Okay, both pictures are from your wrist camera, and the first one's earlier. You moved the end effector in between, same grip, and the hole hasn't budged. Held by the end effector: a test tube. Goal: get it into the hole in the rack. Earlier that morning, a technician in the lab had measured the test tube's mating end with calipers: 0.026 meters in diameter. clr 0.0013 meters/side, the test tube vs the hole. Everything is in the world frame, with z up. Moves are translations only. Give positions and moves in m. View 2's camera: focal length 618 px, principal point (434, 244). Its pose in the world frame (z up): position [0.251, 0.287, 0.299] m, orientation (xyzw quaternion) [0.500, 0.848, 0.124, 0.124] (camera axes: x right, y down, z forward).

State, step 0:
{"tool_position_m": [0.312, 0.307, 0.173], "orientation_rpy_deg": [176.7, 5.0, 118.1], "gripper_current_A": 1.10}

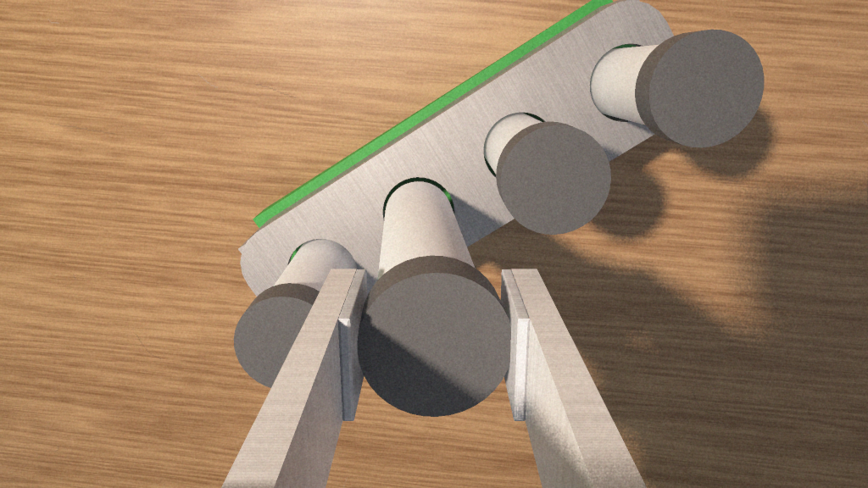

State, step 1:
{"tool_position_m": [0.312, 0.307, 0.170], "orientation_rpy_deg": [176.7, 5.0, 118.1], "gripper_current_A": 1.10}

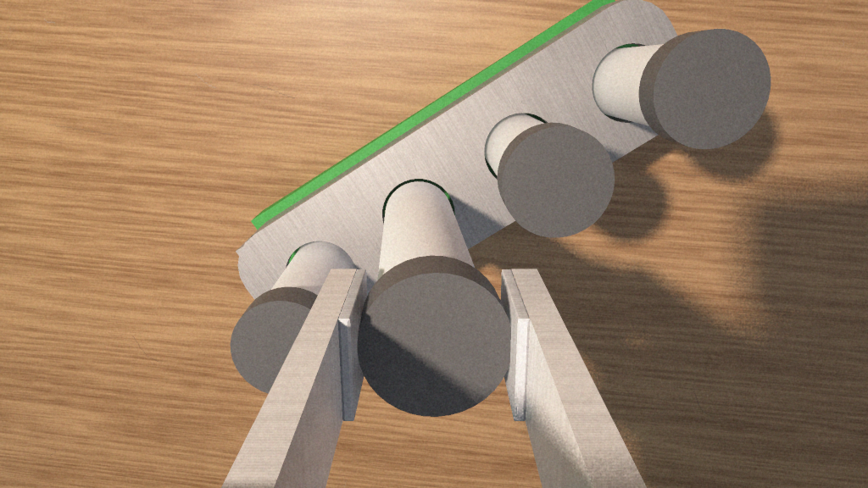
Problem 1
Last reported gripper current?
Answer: 1.10 A

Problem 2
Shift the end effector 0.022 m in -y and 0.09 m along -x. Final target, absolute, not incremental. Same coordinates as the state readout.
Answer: [0.222, 0.285, 0.170]

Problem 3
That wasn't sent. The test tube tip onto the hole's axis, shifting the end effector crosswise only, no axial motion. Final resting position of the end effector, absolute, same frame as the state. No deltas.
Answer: [0.312, 0.307, 0.170]

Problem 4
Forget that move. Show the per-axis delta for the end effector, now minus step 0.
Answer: [0.000, 0.000, -0.003]

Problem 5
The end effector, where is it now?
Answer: [0.312, 0.307, 0.170]
